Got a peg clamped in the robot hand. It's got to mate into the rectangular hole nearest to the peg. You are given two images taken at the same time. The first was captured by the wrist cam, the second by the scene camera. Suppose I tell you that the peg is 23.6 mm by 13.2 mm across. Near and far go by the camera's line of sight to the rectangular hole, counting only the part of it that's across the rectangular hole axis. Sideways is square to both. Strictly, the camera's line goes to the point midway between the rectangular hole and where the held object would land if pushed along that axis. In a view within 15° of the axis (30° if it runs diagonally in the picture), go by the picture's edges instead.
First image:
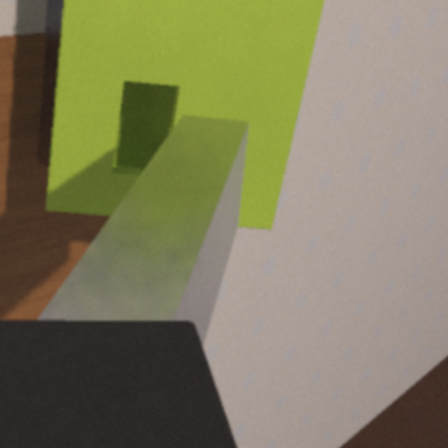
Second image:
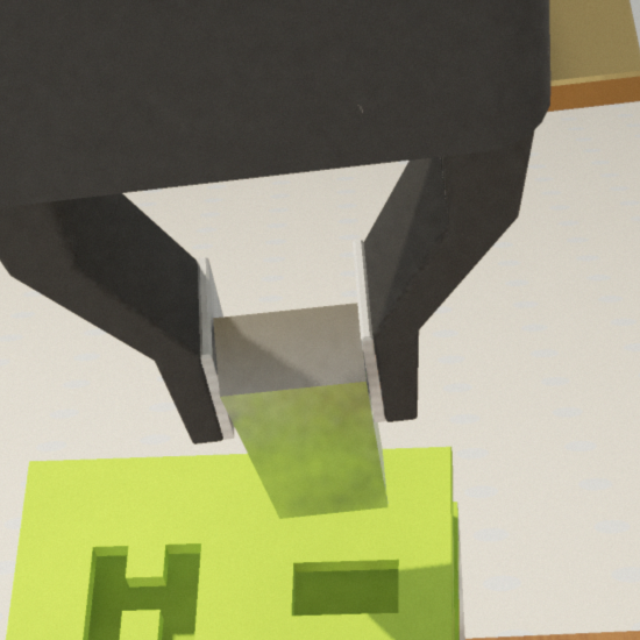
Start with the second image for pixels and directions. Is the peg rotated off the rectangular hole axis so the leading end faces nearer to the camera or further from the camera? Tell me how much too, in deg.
20.1 deg further
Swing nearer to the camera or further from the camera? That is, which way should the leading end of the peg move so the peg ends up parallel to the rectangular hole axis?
nearer
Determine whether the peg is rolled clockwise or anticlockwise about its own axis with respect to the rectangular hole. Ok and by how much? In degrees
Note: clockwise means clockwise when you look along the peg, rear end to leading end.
5.2 deg anticlockwise
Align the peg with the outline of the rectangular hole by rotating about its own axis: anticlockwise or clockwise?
clockwise
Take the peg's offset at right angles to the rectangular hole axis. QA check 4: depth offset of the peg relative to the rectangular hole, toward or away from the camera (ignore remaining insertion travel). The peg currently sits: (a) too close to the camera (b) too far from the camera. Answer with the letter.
b
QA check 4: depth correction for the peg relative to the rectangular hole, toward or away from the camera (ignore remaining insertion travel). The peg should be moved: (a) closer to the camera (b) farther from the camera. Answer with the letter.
a
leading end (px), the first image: (211, 172)
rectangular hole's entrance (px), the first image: (145, 130)
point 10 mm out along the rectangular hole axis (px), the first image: (149, 143)
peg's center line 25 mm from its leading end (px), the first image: (188, 222)
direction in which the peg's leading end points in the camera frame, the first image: [0.35, -0.36, 0.87]
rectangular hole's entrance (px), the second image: (345, 587)
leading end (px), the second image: (331, 483)
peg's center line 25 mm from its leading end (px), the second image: (323, 459)
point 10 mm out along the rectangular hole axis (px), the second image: (340, 566)
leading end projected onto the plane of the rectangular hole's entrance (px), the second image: (343, 545)
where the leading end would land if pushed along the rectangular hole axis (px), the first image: (189, 132)
